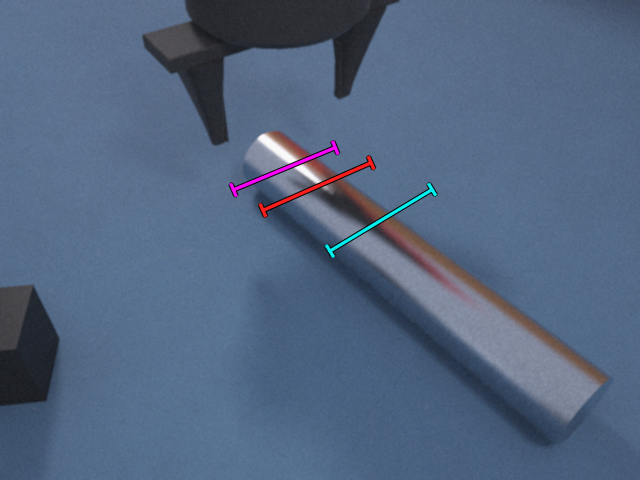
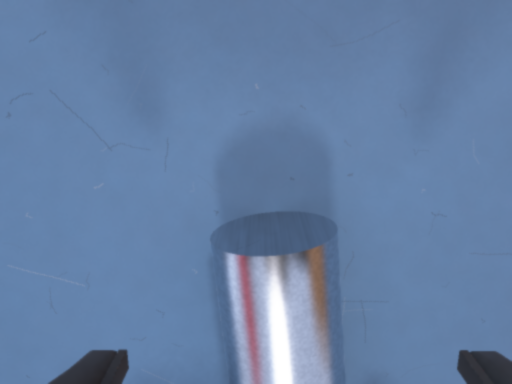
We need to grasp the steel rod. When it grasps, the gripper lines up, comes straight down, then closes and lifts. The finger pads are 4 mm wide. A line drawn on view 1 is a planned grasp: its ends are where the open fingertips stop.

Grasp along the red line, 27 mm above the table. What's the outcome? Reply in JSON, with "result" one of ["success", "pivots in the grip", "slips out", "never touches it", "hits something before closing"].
{"result": "slips out"}
